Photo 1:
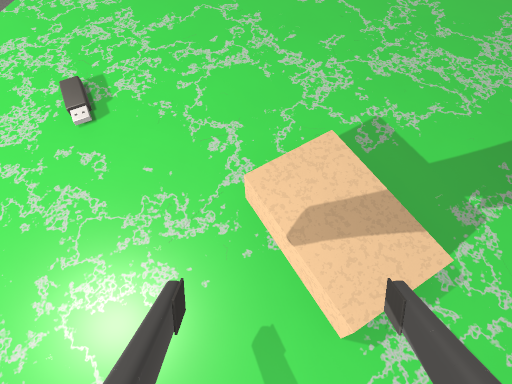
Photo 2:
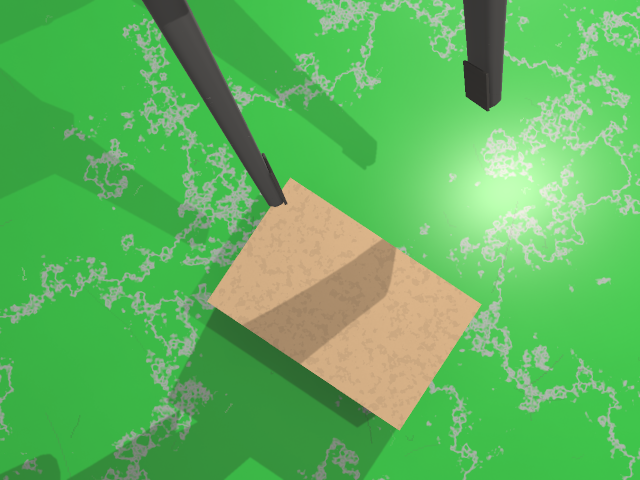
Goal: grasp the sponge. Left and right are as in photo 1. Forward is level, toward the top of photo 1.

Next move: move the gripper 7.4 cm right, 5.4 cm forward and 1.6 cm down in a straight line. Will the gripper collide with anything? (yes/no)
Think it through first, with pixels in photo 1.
Path of the gripper's tip: (284, 294) to (424, 190)
Height above the table: 6.0 cm to 4.3 cm
Nothing is in the way.
Answer: no
